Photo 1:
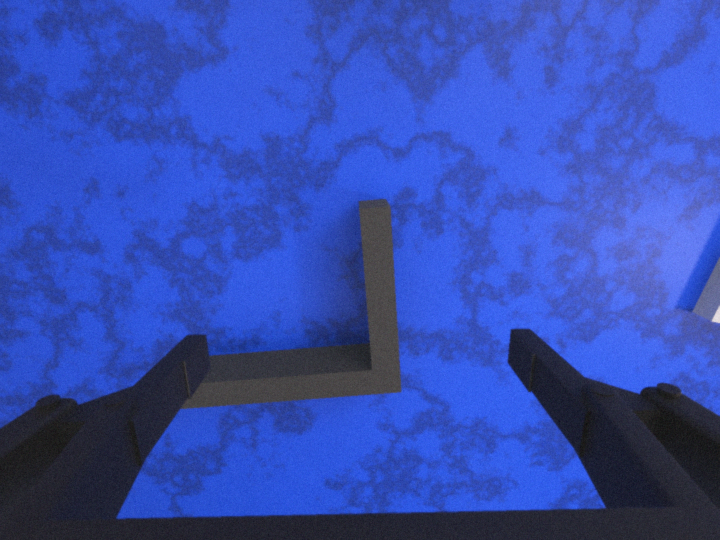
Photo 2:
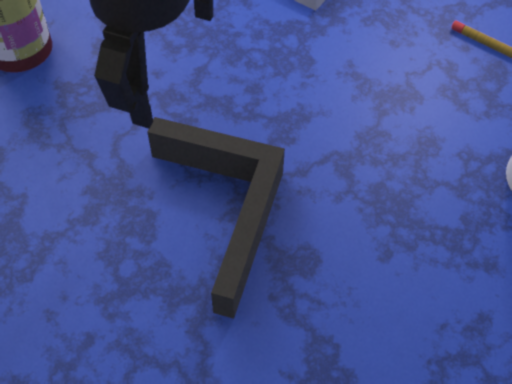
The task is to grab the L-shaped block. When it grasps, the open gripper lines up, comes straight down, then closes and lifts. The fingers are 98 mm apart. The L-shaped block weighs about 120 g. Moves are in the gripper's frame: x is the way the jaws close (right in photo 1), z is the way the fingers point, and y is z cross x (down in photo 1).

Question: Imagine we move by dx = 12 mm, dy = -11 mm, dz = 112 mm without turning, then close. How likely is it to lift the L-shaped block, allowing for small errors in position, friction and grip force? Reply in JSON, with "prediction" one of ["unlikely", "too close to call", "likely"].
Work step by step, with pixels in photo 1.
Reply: Open fingertips: (293, 243) and (461, 240)
Their height above the table: 12 mm
Way in: clear.
The fingers overlap it by 22 mm from their tips.
Width at the pads: 16 mm
Once gripped, the pads press on it head-on.
Weight: about 120 g
Center of mass: (325, 338), 67 mm horizontally from the middle of where it's gripped
The pads can hold that.
Answer: {"prediction": "likely"}

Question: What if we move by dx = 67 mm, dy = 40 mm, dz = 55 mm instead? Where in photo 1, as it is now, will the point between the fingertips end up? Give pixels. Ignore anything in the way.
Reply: (497, 368)

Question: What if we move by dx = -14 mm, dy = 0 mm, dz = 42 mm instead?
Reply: (325, 303)

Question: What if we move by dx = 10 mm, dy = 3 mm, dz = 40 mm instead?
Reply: (381, 310)
